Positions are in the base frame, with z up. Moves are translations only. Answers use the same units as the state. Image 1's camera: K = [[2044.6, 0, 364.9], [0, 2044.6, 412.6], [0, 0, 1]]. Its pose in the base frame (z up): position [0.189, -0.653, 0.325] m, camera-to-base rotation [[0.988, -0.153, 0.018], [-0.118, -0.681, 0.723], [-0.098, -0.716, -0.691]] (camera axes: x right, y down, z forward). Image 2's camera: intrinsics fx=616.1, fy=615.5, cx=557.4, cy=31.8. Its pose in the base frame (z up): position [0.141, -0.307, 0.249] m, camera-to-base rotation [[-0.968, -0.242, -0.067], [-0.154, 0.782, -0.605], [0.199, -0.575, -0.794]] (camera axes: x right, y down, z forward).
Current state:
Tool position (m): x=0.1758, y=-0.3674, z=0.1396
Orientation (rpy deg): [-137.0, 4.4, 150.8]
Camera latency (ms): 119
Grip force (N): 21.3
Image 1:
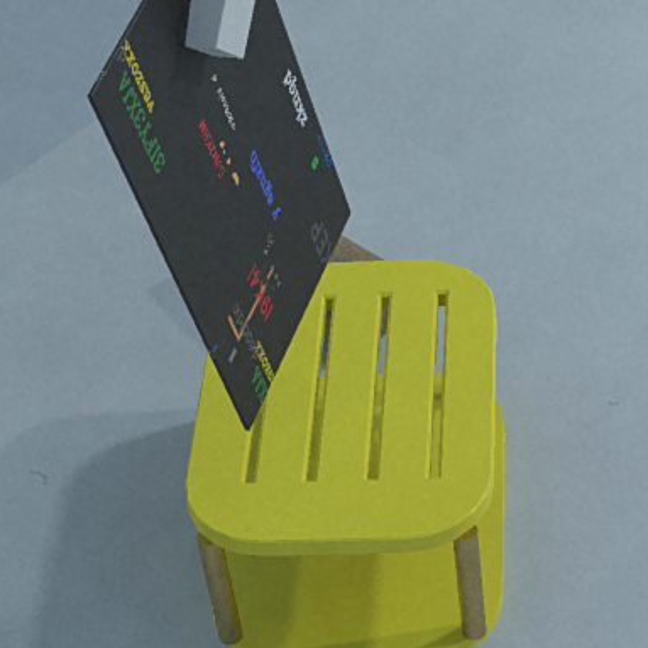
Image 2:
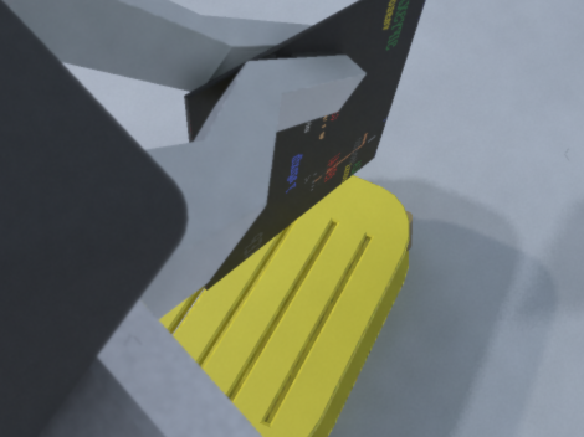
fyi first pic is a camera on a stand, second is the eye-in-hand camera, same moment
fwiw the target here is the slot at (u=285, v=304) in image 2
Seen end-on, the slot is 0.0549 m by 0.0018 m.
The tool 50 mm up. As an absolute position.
x=0.1758, y=-0.3674, z=0.1896
